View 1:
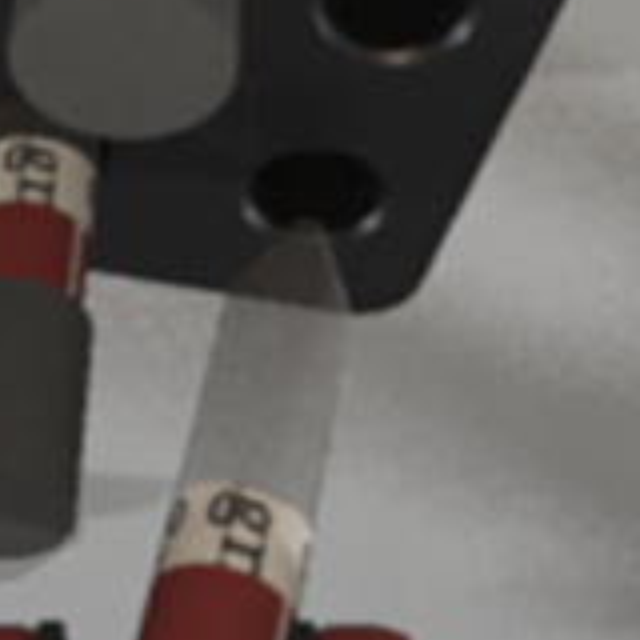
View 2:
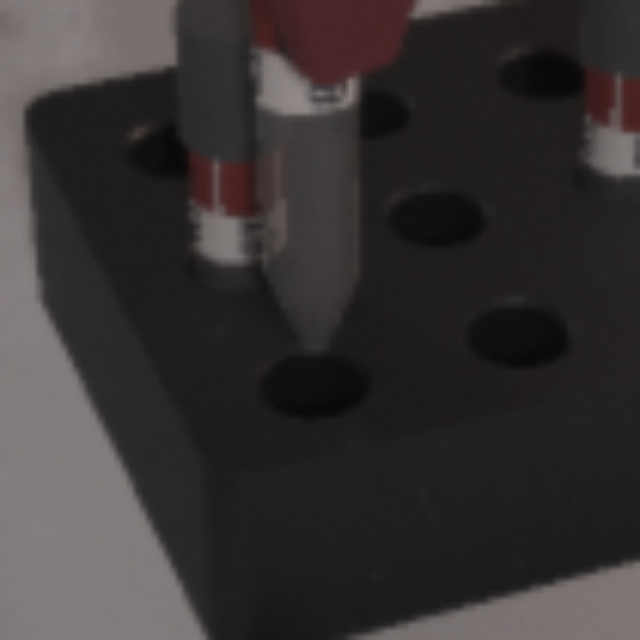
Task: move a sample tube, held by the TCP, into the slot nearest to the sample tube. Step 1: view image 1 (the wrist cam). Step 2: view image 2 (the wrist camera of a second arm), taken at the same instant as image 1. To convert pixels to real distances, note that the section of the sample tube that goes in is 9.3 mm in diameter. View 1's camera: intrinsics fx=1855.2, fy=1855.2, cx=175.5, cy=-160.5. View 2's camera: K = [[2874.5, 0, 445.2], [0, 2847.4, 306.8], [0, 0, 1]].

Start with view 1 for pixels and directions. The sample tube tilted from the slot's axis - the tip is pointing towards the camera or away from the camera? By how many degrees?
away, 6°
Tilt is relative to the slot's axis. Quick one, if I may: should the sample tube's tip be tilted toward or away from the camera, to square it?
Toward
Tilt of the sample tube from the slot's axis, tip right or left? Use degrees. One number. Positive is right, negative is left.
+10
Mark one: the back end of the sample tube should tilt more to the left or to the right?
right
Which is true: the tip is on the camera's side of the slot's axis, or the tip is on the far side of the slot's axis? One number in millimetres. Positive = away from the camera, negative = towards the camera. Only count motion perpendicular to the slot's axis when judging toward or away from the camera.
-0.7
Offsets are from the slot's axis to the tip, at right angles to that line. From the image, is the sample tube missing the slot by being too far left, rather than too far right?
Yes
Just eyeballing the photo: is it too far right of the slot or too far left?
It's too far left.
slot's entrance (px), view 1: [314, 198]
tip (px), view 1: [307, 229]
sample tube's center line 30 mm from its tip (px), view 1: [229, 576]
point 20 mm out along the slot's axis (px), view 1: [318, 427]
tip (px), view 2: [315, 347]
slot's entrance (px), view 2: [313, 380]
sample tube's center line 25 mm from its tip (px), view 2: [306, 110]
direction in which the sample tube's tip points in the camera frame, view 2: [0.01, 0.90, 0.44]
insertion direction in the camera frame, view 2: [-0.01, 0.80, 0.61]
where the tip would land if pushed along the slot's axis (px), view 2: [315, 375]
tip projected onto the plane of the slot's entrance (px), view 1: [307, 192]
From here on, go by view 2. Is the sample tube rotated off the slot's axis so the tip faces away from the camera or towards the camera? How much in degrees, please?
towards, 11°
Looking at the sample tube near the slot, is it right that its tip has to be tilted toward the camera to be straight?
No
